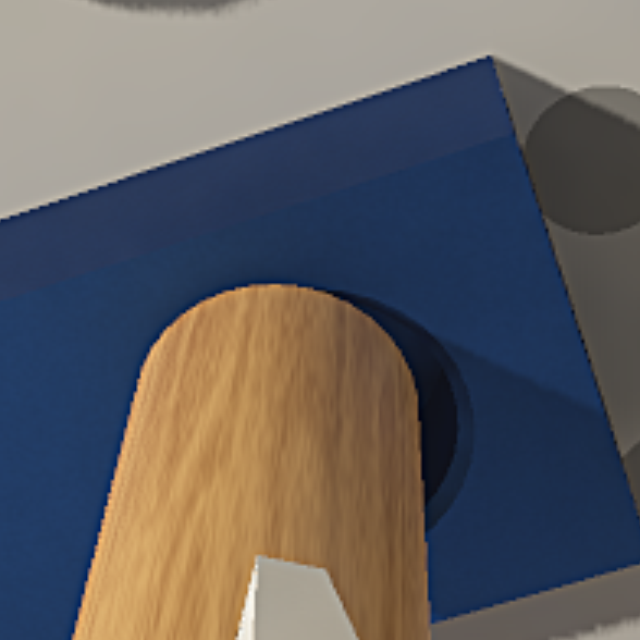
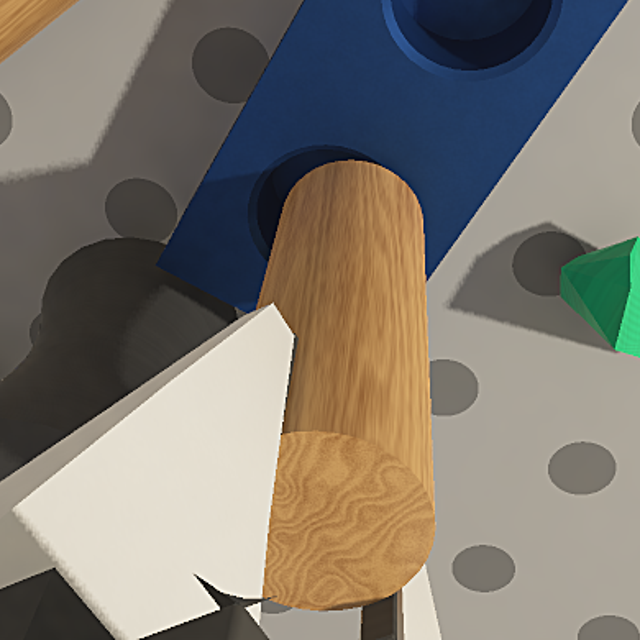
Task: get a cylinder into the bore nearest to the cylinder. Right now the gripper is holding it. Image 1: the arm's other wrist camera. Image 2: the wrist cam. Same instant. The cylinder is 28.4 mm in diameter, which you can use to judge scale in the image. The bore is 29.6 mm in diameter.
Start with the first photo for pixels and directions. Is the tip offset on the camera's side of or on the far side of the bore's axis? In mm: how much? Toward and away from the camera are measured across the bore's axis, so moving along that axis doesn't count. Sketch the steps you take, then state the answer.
The first photo: tip at (276, 415), bore at (314, 436)
The second photo: tip at (352, 225), bore at (327, 219)
Let g be the gap along the axis, d the offset away from the first photo's camera, and s the offset to the right in the first photo
s ≈ -3.8 mm
In the first photo it looks -2.1 mm out along the axis: 0.47 g + 0.88 d + 0.02 s = -2.1
In the second photo it looks 0.1 mm out along the axis: 0.46 g - 0.56 d + 0.69 s = 0.1
Solving: g = 1.9 mm, d = -3.3 mm
Final answer: Camera's side, 3.3 mm
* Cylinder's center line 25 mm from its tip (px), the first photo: (263, 543)
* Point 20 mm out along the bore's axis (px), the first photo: (313, 538)
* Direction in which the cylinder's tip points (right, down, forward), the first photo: [0.04, -0.39, 0.92]
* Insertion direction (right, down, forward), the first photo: [0.02, -0.41, 0.91]
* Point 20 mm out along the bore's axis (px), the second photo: (316, 269)
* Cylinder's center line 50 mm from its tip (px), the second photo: (335, 375)
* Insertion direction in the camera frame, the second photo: [0.07, -0.40, 0.91]
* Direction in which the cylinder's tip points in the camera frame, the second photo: [0.04, -0.39, 0.92]
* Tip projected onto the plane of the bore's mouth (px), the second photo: (352, 221)
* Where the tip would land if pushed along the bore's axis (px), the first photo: (276, 405)
